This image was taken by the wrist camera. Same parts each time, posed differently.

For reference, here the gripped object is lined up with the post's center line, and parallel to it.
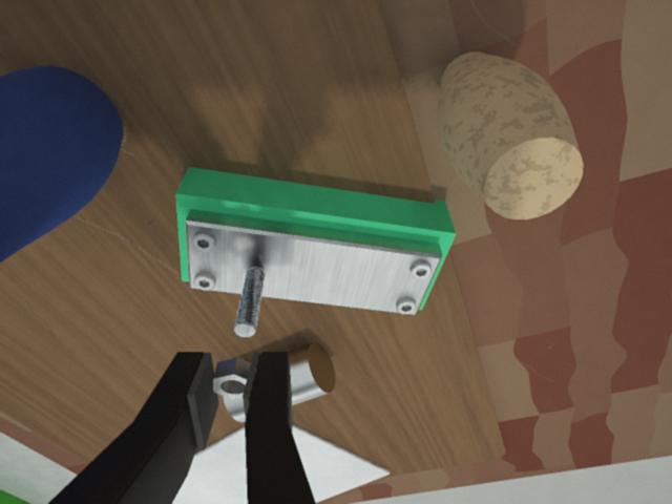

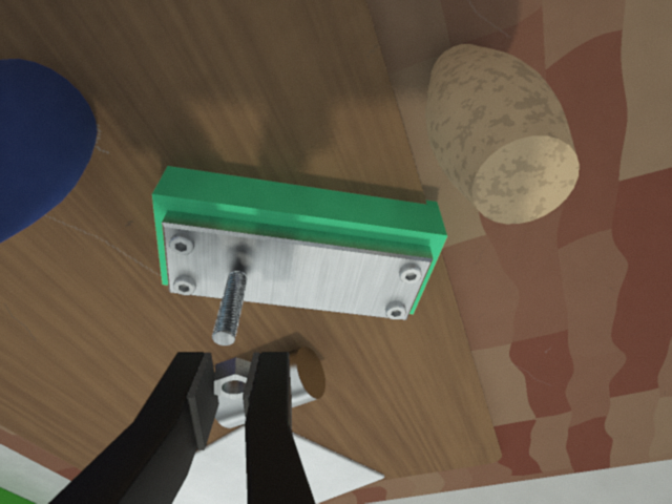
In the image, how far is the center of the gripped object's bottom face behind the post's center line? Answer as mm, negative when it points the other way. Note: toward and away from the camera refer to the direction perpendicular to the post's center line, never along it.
1.9
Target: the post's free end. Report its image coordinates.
(223, 339)

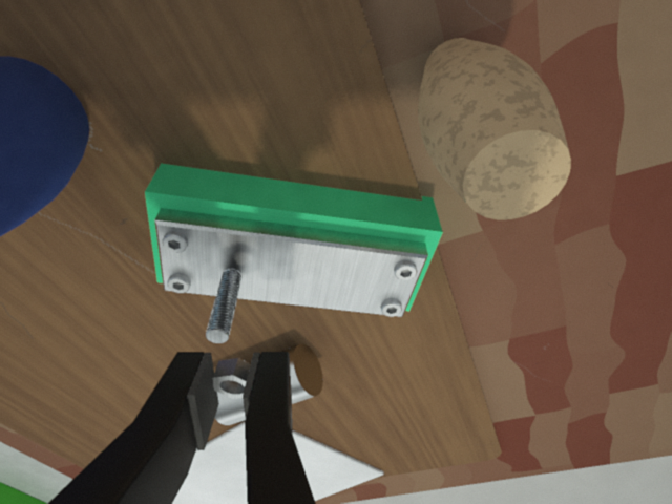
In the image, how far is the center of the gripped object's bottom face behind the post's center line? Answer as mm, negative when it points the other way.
1.9
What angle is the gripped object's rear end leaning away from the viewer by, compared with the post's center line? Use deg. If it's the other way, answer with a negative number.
2
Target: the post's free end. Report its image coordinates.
(216, 336)

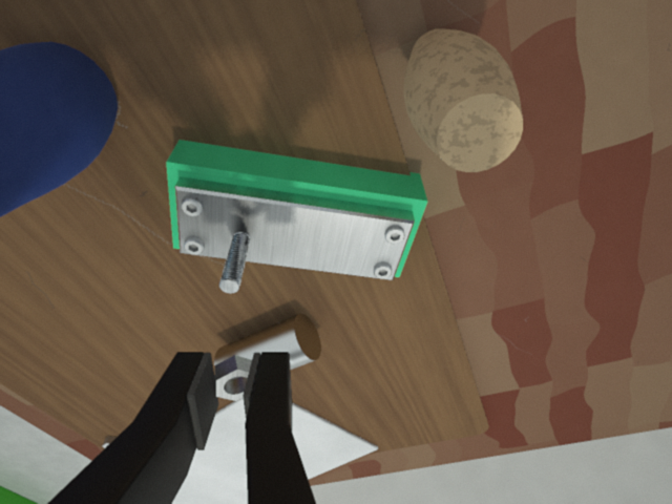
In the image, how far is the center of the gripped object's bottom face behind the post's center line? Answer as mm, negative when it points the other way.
0.4
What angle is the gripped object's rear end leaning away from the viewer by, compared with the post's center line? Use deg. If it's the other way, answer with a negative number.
-12
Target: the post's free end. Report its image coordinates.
(229, 286)

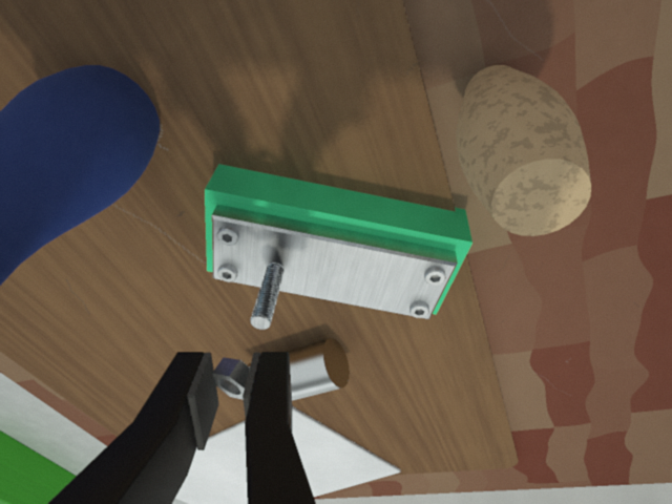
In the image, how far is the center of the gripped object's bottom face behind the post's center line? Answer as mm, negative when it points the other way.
-3.6
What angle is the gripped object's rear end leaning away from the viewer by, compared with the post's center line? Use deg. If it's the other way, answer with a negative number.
8
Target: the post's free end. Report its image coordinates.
(260, 323)

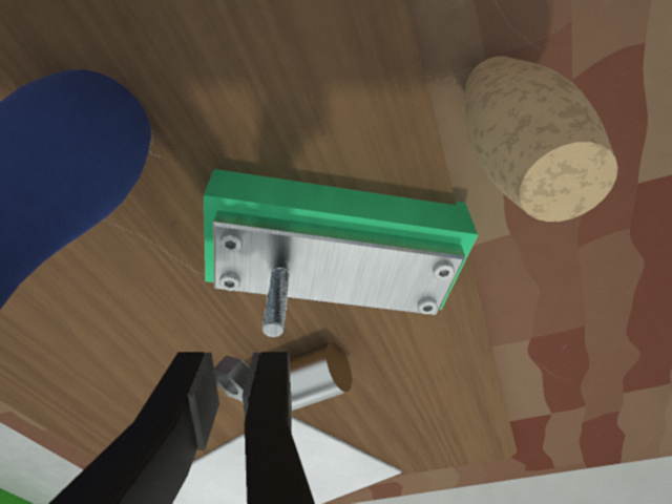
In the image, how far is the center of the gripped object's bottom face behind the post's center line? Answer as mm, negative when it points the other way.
-0.1
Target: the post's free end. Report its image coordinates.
(272, 330)

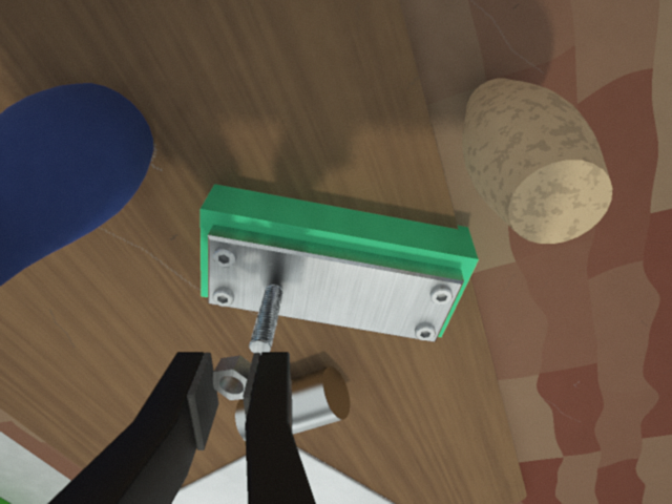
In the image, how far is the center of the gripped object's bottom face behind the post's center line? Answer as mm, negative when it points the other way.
-0.6
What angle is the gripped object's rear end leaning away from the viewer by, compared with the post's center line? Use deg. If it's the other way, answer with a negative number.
-5
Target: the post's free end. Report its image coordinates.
(259, 348)

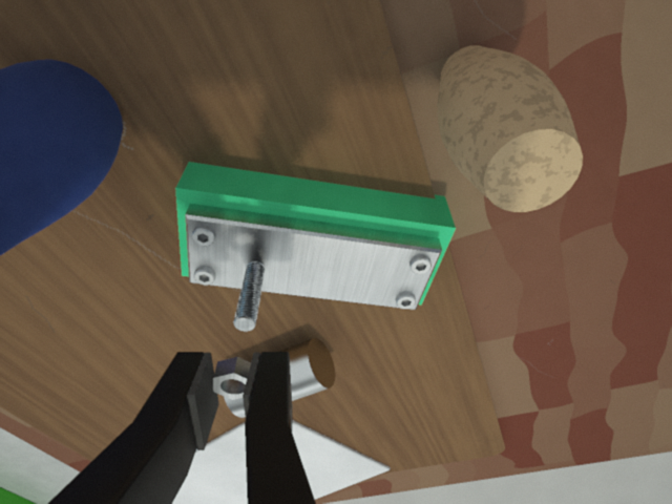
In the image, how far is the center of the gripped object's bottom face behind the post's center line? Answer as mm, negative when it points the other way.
1.1
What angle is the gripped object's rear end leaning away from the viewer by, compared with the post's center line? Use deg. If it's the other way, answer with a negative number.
-2
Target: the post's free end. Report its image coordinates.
(244, 324)
